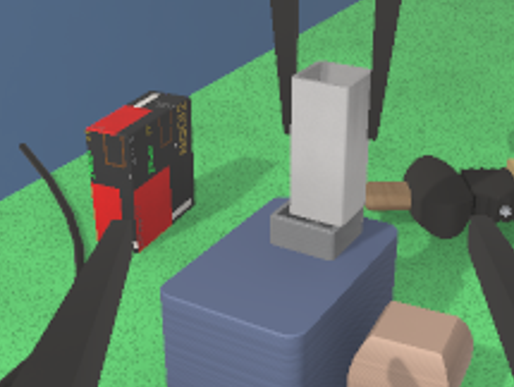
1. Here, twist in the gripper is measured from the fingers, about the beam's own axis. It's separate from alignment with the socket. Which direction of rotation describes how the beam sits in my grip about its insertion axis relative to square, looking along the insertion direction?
Clockwise
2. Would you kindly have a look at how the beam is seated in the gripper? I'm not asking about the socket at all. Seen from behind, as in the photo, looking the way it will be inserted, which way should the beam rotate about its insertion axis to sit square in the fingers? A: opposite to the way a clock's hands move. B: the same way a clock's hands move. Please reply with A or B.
A
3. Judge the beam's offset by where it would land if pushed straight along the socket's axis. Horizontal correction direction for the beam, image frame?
left
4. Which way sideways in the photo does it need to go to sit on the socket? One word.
left
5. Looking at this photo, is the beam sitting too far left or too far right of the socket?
It's sitting too far right.
